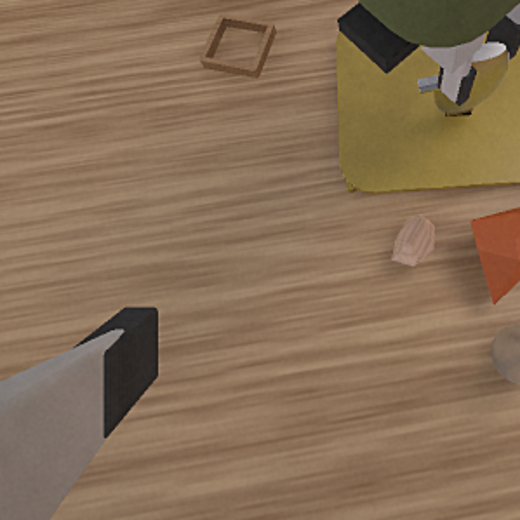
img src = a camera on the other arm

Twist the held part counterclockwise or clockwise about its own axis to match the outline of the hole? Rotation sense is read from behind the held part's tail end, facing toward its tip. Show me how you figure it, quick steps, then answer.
Across its tip, its midline runs from [446, 113] to [470, 107]
Matched to the hole, that would run from [446, 111] to [470, 109]
So it's rolled about 9° counterclockwise
=> clockwise
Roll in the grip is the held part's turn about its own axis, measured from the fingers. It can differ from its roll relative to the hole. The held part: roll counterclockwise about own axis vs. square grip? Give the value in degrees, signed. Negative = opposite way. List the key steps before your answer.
Across its tip, its midline runs from [446, 113] to [470, 107]
Square in the fingers, that would run from [449, 118] to [466, 102]
So it's rolled about 31° clockwise
=> -31
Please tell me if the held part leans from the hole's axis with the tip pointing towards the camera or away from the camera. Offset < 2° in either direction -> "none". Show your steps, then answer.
If it were straight, the held part would be seen about 28° from end-on
It's seen about 19° from end-on
Its tail end leans 28 - 19 = 9° towards the camera, so its tip points away from the camera
=> away
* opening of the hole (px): [458, 111]
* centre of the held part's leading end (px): [458, 110]
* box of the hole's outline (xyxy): [444, 107, 471, 116]
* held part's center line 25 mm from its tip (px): [464, 95]
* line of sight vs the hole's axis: 28°
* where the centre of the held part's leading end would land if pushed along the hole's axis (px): [458, 111]
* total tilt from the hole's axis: 9°
